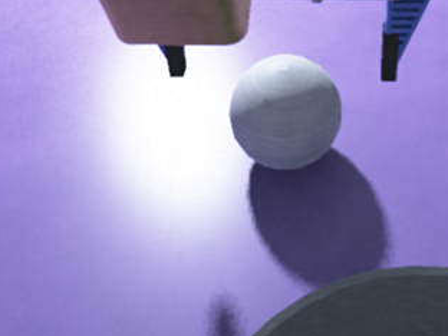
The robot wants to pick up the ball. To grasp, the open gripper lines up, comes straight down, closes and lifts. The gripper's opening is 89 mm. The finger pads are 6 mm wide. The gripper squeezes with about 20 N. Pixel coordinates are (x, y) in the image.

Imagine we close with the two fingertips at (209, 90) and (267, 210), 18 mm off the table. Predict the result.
A finger catches its edge, and pushes it aside.
